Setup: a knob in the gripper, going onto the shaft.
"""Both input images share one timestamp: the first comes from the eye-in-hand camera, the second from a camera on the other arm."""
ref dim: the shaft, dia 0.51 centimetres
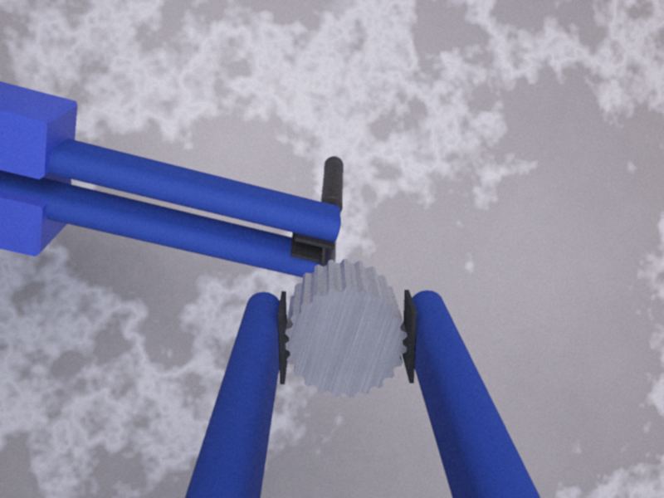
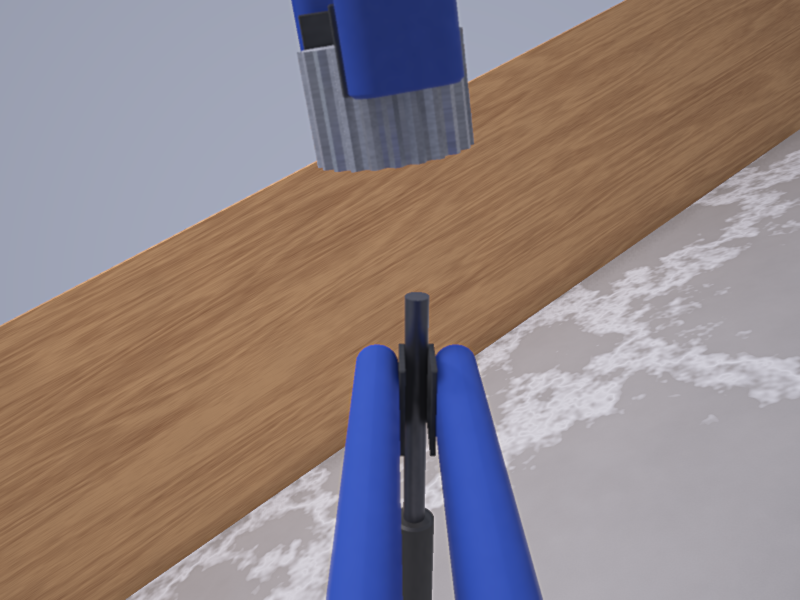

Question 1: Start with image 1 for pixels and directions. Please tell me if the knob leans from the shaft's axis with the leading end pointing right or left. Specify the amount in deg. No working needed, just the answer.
left, 2°
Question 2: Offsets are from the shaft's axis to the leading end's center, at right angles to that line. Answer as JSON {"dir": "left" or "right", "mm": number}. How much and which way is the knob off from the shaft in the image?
{"dir": "right", "mm": 5.1}
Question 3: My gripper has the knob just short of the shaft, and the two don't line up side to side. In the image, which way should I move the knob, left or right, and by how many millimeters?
Left, 5.1 mm
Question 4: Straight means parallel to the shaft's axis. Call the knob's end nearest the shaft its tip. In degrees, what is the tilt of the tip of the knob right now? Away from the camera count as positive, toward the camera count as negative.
+8°
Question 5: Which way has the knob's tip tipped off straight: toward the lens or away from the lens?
Away from the lens, by 8°.
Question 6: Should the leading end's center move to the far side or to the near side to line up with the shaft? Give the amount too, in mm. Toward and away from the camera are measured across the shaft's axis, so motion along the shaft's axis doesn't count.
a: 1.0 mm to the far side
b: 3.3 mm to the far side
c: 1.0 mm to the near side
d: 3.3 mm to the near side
b
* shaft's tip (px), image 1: [327, 271]
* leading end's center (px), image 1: [343, 309]
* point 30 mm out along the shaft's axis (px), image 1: [325, 321]
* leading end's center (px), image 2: [395, 152]
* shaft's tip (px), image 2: [417, 296]
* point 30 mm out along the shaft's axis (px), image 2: [419, 148]
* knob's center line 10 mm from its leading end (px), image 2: [387, 100]
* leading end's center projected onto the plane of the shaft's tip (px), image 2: [395, 289]
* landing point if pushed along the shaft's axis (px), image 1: [343, 262]
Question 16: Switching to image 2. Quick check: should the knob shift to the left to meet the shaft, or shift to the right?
It should shift to the right.
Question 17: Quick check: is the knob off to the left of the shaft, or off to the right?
It's off to the left.
